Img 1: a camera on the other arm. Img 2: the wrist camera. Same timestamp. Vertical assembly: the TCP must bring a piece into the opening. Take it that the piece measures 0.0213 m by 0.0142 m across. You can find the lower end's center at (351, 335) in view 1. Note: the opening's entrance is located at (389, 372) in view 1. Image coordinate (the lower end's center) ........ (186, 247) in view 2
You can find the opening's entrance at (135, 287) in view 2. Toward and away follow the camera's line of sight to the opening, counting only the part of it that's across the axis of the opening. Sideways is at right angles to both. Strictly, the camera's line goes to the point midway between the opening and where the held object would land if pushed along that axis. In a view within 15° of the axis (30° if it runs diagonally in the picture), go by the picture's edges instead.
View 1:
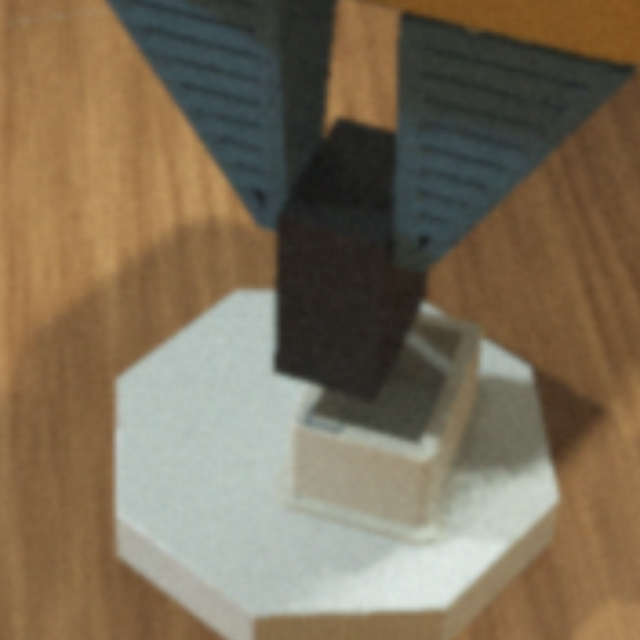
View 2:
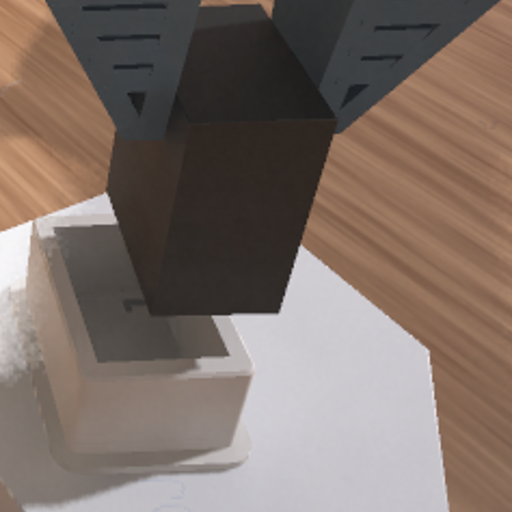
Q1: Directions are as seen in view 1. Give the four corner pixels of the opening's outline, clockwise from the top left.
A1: (361, 305), (465, 332), (419, 444), (310, 415)

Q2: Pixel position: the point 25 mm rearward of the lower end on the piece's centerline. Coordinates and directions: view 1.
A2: (359, 196)

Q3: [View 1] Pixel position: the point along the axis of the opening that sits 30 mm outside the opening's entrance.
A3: (402, 208)

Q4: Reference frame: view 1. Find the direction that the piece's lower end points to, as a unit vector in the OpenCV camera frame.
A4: [-0.03, 0.77, 0.64]

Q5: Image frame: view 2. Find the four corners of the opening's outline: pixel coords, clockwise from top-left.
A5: (52, 227), (167, 221), (230, 356), (97, 362)

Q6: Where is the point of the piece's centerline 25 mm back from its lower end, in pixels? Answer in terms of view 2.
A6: (222, 82)

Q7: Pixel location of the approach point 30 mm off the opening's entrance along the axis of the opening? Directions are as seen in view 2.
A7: (171, 95)

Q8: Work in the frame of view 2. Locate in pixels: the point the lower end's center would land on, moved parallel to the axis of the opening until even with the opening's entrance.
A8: (178, 281)

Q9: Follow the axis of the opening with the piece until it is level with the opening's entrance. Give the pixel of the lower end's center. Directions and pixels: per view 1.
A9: (349, 365)

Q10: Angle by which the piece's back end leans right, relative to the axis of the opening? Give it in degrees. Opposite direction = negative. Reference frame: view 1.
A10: 0

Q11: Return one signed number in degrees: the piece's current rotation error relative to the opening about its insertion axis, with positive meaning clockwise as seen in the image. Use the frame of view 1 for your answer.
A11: 2

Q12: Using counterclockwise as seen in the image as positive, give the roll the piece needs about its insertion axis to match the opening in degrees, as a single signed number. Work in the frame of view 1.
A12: 2

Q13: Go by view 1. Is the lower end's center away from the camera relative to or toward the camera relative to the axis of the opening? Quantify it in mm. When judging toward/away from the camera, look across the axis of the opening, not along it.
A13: Away, 0.8 mm

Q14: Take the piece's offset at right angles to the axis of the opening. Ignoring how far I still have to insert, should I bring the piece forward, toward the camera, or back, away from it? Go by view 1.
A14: I should bring it forward.

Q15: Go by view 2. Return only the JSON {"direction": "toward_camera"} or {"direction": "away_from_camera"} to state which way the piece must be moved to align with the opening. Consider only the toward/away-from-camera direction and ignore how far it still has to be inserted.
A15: {"direction": "toward_camera"}
